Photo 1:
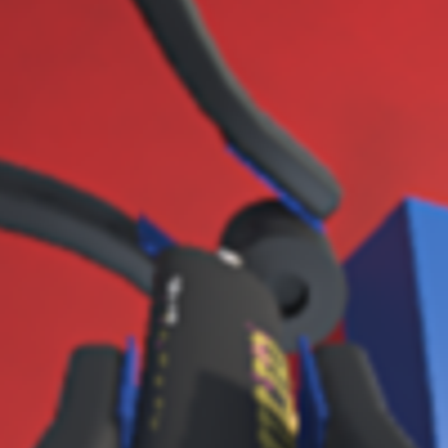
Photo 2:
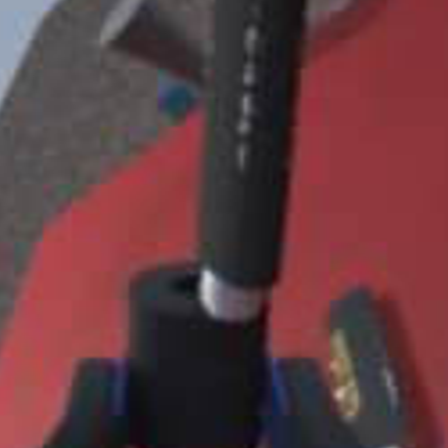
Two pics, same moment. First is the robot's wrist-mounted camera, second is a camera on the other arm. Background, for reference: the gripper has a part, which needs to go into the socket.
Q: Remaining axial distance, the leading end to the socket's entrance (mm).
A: 1 mm
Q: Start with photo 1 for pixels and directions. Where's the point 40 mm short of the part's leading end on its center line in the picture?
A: [218, 398]
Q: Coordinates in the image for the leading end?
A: [218, 272]
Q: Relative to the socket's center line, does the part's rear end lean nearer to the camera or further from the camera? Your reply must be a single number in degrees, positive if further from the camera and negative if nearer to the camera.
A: +3
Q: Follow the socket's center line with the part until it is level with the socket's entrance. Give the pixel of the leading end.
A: [217, 271]
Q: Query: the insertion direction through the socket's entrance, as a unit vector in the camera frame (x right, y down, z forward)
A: [0.00, -0.41, 0.91]
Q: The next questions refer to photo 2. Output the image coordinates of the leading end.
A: [231, 310]
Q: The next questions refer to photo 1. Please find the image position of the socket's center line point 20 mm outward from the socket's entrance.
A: [296, 346]
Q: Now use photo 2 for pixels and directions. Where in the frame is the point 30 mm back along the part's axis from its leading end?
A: [253, 55]
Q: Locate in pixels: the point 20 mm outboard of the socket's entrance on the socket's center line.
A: [200, 131]
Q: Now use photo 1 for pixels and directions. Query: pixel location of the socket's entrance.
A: [284, 296]
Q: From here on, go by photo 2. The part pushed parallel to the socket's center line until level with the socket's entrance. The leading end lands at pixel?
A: [231, 315]
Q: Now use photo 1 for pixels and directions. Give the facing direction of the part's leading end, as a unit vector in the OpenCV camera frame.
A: [0.03, -0.46, 0.89]
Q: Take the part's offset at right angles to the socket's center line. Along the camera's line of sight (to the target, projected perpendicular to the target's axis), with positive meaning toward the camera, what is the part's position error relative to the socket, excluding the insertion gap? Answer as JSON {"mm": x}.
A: {"mm": 6}
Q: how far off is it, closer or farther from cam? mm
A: closer, 6 mm
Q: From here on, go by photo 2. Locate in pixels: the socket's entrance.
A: [198, 284]
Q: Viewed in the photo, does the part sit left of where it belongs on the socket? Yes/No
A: No
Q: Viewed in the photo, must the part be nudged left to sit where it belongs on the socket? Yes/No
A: Yes
